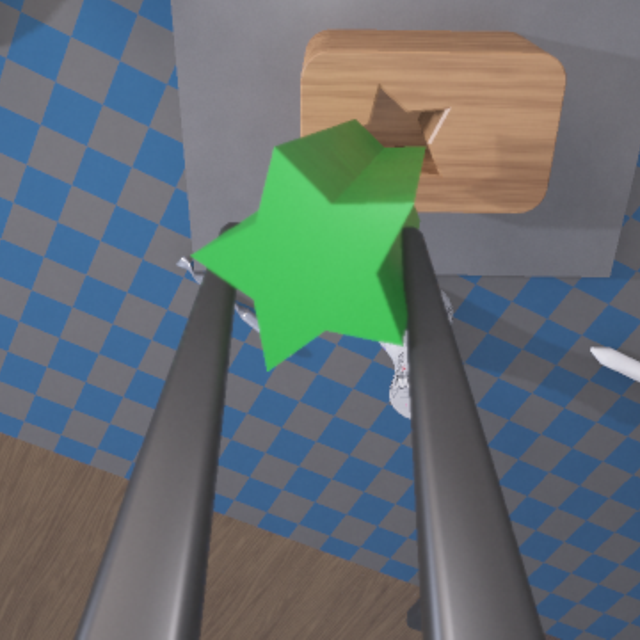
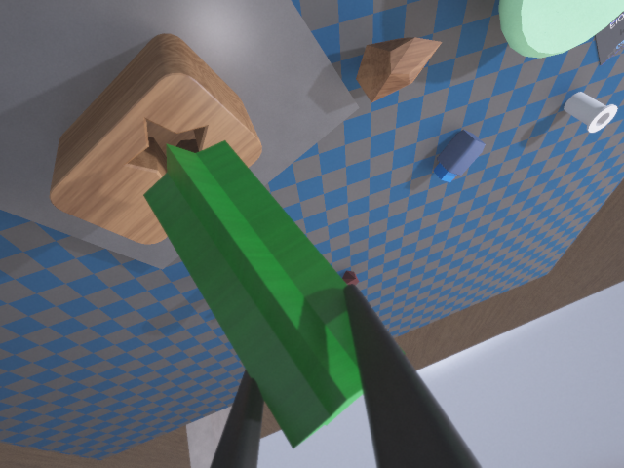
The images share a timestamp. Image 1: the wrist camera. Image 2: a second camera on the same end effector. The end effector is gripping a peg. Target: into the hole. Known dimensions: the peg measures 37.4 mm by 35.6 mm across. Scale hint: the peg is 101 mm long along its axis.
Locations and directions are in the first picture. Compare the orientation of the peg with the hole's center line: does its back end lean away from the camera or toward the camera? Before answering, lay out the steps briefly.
Tip at x=371, y=180
50 mm back along its center line: x=350, y=208
If it were straight, that would be at x=383, y=258
The difference has a component of 51.5 px toward the camera
At about 3.73 px/mm, that's 51.5 / 3.73 = 13.8 mm
Its back end leans asin(13.8 / 50) = 16° that way, so its tip points away from the camera
=> Toward
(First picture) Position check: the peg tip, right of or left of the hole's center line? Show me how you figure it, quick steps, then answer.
Tip at x=371, y=180, hole at x=395, y=143
Gap along the axis ≈ 27.1 mm
Pushed straight in, it lands at x=367, y=150
Its miss has a component of 29.5 px left
Scale that way ≈ 2.88 px/mm
Offset = 29.5 / 2.88 = 10.2 mm
=> Left
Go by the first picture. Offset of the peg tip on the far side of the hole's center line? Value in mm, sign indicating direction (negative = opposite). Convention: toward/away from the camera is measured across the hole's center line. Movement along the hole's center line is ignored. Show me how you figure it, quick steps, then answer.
The first picture: tip at x=371, y=180, hole at x=395, y=143
The second picture: tip at x=192, y=176, hole at x=174, y=156
Let g be the gap along the axis, d the offset away from the first picture's camera, and s the offset to the right in the first picture
s ≈ -10.3 mm
In the first picture it looks 8.9 mm out along the axis: 0.34 g + 0.94 d + 0.06 s = 8.9
In the second picture it looks 8.2 mm out along the axis: 0.57 g - 0.45 d + 0.69 s = 8.2
Solving: g = 27.1 mm, d = 0.3 mm
=> 0.3
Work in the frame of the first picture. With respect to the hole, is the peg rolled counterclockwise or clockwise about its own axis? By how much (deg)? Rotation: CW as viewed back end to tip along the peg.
1° clockwise
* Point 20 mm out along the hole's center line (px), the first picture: x=401, y=163
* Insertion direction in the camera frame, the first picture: [0.01, -0.43, 0.90]
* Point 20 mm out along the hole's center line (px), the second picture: x=179, y=183
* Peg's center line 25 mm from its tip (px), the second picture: x=221, y=217
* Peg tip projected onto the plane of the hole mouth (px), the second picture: x=184, y=138
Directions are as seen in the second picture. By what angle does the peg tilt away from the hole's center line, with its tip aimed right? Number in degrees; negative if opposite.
-17
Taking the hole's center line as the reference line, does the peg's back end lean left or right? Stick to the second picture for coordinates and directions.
Right
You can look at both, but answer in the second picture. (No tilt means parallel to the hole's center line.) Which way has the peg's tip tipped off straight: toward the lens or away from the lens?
Toward the lens, by 5°.
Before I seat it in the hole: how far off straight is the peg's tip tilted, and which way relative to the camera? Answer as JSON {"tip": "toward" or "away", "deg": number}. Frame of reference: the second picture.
{"tip": "toward", "deg": 5}
